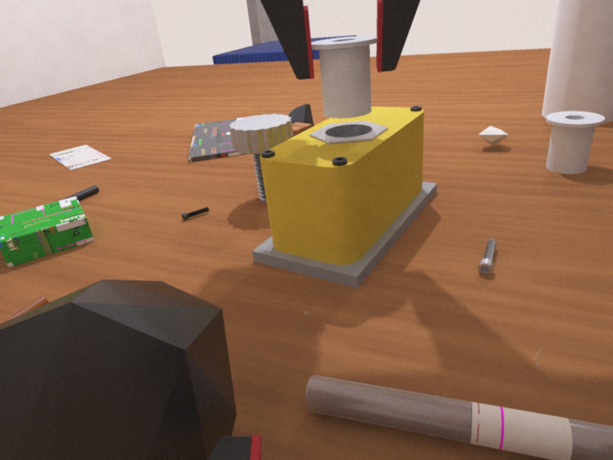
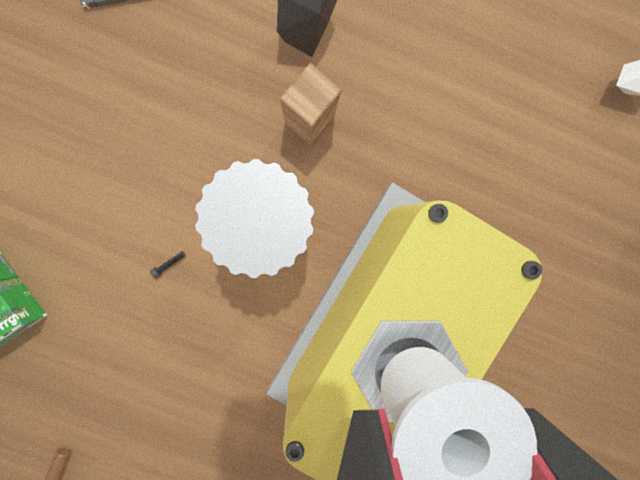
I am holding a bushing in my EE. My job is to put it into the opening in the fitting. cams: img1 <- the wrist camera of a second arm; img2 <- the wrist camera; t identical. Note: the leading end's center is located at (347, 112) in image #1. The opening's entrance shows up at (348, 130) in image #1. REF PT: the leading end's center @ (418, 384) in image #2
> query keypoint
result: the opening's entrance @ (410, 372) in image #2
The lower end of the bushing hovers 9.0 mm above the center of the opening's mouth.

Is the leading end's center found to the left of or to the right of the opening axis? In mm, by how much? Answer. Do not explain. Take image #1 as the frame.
0 mm
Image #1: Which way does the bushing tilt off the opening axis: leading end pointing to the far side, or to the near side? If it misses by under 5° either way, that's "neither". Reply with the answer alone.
neither
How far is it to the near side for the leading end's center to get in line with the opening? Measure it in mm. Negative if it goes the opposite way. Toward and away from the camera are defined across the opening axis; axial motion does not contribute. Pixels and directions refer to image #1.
0
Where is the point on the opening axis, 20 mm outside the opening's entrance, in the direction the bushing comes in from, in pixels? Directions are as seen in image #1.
(346, 89)
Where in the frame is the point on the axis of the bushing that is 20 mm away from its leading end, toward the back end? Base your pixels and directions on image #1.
(345, 69)
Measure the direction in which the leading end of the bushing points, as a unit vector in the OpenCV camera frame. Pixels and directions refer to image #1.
[0.10, 0.89, 0.46]
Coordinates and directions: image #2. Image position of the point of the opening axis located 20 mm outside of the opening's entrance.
(431, 403)
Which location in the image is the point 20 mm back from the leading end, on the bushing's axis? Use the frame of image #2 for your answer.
(443, 420)
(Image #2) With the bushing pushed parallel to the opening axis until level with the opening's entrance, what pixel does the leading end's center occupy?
(410, 372)
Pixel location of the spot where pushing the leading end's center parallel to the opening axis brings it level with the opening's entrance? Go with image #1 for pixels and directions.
(348, 130)
